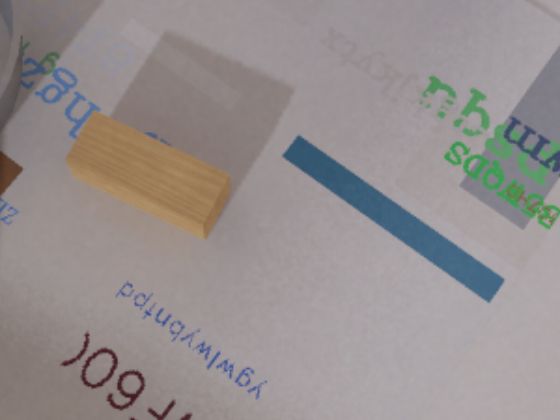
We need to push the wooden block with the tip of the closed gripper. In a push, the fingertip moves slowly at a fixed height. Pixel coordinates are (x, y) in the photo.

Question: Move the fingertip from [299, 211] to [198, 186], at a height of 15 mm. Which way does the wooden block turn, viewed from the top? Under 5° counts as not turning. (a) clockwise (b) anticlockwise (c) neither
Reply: c
